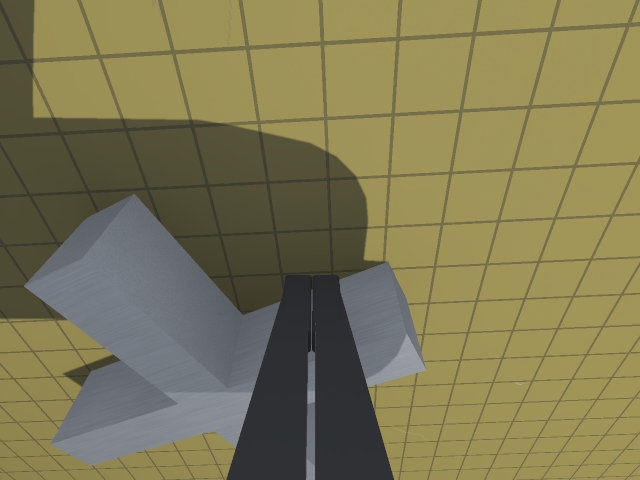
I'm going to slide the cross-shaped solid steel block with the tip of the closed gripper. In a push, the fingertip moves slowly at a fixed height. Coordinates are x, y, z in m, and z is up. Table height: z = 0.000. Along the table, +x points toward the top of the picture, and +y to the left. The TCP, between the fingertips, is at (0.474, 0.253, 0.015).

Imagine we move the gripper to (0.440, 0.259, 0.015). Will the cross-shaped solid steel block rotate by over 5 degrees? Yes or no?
Yes
